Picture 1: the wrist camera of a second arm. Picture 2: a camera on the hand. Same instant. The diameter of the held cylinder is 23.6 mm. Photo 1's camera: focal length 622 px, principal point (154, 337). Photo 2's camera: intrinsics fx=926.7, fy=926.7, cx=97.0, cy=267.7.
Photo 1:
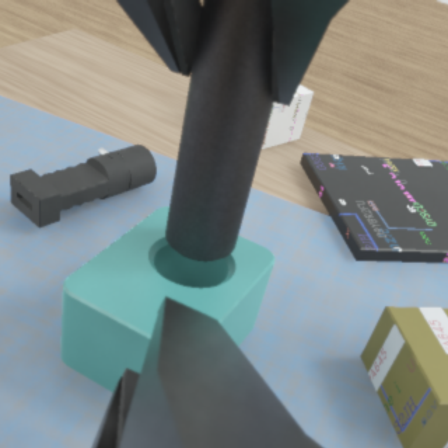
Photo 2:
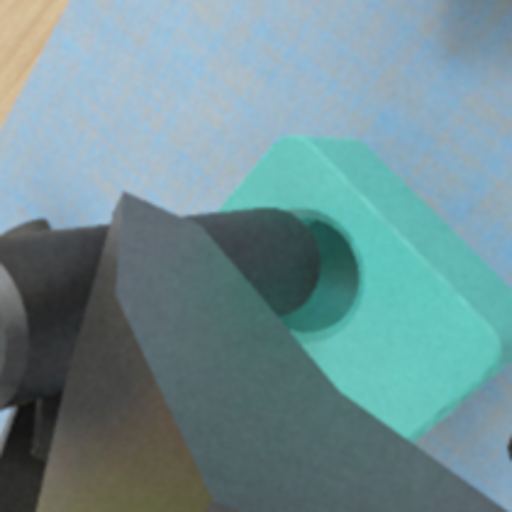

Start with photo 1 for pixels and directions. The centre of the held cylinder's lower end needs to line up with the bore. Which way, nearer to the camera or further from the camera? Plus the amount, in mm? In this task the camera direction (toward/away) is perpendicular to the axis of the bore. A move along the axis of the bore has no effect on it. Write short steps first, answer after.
Photo 1: tip at (199, 242), bore at (192, 259)
Photo 2: tip at (272, 261), bore at (299, 276)
Let g be the gap along the axis, d the offset away from photo 1's camera, and s the offset to the right in photo 1
s ≈ 1.2 mm
In photo 1 it looks 5.9 mm out along the axis: 0.81 g + 0.58 d = 5.9
In photo 2 it looks -4.3 mm across the axis (down is positive): -0.59 d - 0.81 s = -4.3
Solving: g = 3.2 mm, d = 5.6 mm
Answer: Nearer, 5.6 mm
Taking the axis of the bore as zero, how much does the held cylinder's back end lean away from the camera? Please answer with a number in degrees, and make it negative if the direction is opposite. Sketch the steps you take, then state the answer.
If it were straight, the held cylinder would be seen about 56° from end-on
It's seen about 54° from end-on
Its back end leans 56 - 54 = 2° nearer to the camera, so its tip points further from the camera
Answer: -2
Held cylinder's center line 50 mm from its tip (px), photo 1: (231, 95)
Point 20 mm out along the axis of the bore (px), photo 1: (203, 206)
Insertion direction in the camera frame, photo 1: [-0.13, 0.72, 0.69]
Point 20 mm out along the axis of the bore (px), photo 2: (254, 285)
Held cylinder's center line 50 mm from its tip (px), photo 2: (144, 289)
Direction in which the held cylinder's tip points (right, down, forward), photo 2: [0.59, -0.10, 0.80]
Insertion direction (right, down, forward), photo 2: [0.61, -0.09, 0.79]
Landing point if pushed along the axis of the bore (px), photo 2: (278, 260)
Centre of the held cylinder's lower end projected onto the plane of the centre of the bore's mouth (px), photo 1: (197, 250)
